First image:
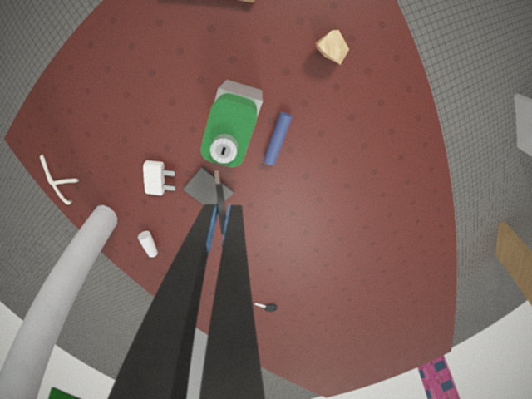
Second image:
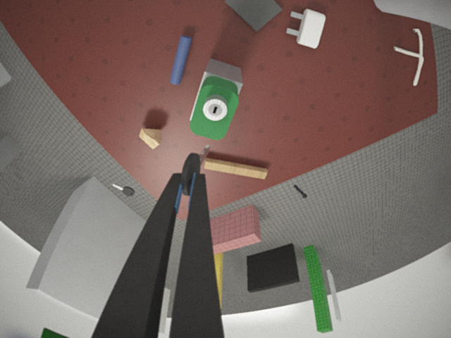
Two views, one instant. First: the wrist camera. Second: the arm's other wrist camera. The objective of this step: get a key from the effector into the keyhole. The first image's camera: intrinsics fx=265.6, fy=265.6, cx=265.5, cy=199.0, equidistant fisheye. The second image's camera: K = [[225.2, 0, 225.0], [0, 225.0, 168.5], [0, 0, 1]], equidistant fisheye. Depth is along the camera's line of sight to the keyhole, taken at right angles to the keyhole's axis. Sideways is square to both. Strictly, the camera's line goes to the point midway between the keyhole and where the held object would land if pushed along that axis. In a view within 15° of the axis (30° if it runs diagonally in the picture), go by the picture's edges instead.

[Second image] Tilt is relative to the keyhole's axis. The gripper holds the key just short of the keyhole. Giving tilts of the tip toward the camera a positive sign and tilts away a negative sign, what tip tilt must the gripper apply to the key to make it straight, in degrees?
+3.7°
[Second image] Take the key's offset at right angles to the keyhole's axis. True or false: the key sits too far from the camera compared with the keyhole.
True
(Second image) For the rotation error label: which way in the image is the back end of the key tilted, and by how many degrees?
Left, 12.2°
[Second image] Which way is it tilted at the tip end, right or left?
right
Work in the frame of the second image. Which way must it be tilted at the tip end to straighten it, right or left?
left
